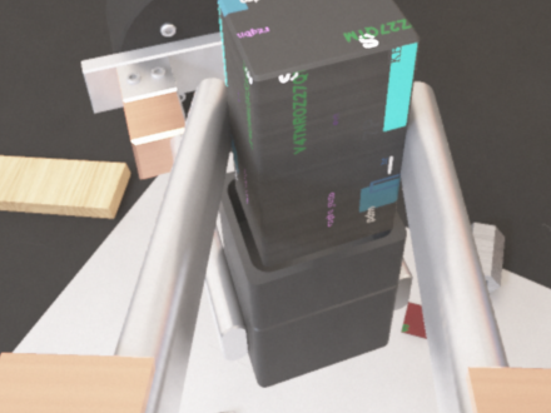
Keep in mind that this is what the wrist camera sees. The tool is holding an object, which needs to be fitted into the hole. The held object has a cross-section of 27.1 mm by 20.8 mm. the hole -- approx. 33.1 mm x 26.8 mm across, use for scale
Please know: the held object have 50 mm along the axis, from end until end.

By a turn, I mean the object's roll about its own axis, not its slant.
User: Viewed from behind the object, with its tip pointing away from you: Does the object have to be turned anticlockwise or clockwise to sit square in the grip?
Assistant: Clockwise
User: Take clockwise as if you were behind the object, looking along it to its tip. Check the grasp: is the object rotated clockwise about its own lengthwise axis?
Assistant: No
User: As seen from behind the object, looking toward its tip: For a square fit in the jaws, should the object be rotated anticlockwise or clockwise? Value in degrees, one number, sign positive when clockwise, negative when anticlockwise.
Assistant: 21
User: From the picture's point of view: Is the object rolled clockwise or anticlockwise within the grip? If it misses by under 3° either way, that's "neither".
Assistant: Anticlockwise
